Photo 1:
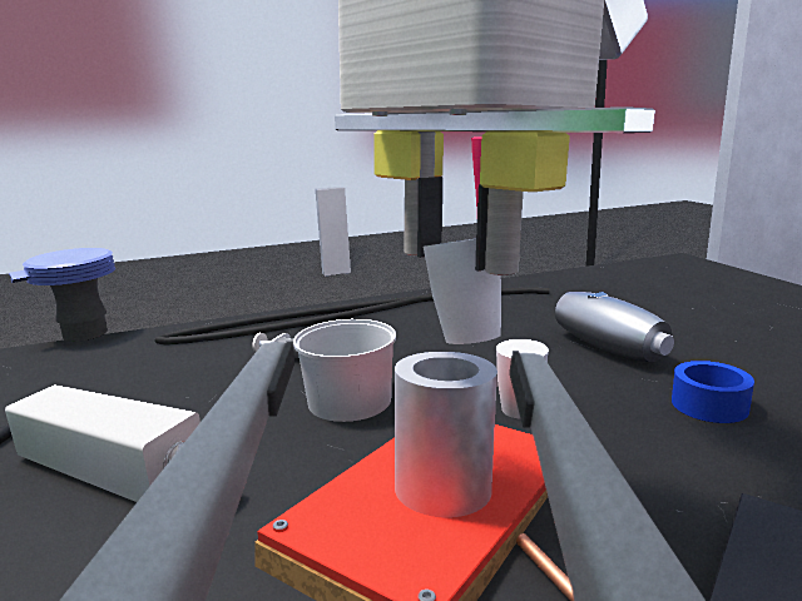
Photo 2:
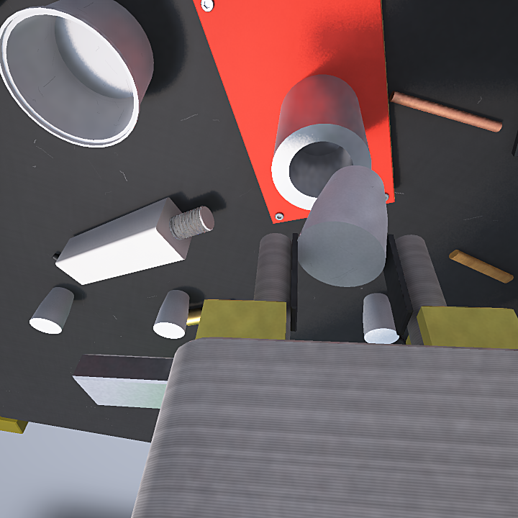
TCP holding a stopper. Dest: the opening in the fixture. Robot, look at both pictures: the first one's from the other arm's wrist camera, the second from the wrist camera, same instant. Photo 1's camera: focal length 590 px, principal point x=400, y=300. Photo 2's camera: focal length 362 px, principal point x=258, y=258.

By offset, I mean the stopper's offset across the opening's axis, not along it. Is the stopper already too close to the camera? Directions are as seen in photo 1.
Yes
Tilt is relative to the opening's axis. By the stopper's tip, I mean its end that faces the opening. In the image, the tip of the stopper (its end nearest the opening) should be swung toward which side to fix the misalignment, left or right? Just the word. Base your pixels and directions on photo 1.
left
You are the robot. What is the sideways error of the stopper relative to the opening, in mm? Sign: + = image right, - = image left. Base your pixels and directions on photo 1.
+9 mm
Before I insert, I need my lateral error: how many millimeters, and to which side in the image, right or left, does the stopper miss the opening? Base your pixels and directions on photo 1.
9 mm, right
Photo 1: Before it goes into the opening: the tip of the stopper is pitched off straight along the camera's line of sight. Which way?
Toward the lens
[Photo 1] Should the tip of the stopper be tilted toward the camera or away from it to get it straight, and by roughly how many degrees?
Away from the camera, 8°
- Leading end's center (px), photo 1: x=473, y=338
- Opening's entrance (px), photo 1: x=445, y=368
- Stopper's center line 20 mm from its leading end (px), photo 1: x=465, y=281
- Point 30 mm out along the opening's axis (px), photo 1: x=447, y=288
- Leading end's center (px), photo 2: x=355, y=190
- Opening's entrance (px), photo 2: x=320, y=171
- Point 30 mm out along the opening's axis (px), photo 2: x=321, y=220
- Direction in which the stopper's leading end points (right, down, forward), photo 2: [0.31, -0.68, 0.66]
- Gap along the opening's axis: 14 mm
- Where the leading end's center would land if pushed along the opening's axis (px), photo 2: x=352, y=168
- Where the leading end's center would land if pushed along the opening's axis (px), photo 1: x=471, y=376
